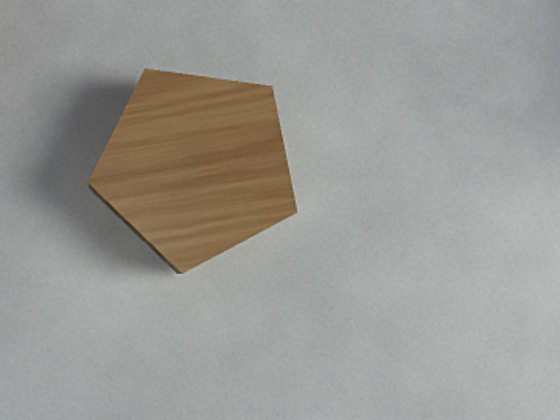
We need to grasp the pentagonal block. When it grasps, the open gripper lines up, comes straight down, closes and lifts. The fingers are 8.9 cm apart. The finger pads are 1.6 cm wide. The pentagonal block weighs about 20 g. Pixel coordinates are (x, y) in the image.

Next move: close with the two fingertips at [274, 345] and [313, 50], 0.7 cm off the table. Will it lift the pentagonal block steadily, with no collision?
No
